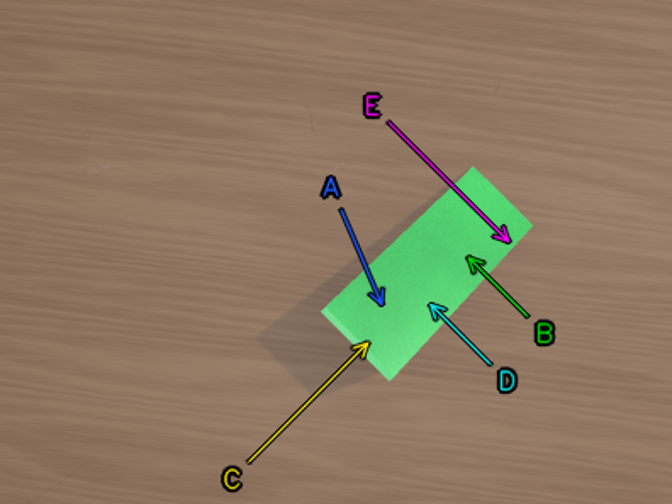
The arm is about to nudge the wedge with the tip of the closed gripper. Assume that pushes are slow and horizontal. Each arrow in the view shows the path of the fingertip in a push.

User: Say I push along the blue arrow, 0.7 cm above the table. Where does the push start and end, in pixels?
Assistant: From [341, 209] to [381, 304]

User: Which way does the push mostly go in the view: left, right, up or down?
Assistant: down

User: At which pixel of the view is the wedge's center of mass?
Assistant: [412, 287]

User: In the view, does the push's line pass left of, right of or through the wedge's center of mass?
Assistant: Left of it

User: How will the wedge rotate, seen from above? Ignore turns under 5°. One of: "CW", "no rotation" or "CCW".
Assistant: CCW
